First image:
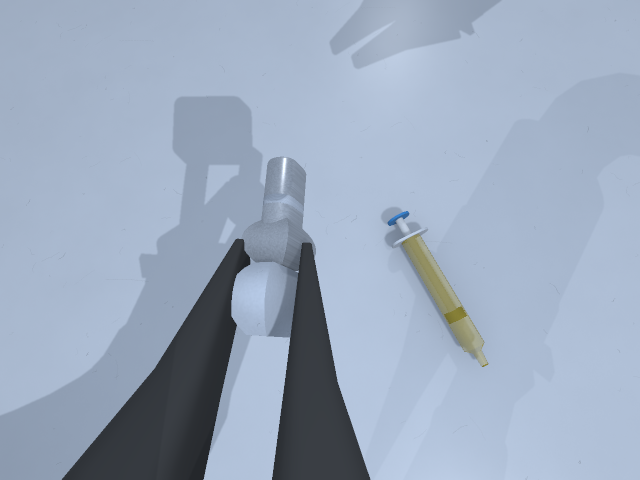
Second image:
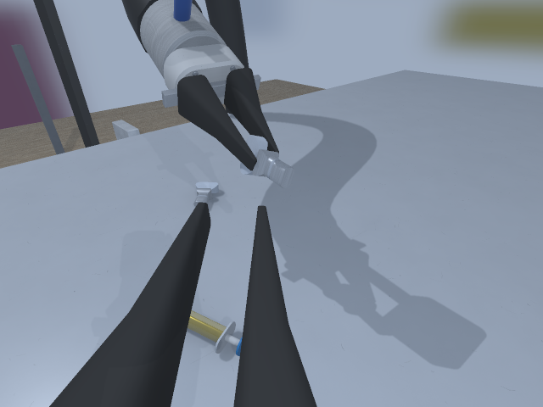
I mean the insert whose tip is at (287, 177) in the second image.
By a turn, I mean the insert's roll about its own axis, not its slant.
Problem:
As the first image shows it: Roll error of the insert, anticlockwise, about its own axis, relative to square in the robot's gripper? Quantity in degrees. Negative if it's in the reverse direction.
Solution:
22.7
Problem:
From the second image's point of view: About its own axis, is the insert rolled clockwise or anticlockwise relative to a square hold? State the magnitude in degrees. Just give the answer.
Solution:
clockwise, 22.7°
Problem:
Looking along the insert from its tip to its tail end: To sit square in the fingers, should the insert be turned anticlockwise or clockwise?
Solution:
anticlockwise
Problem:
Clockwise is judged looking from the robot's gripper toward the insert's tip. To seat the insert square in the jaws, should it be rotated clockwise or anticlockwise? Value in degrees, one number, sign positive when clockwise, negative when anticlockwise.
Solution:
22.7
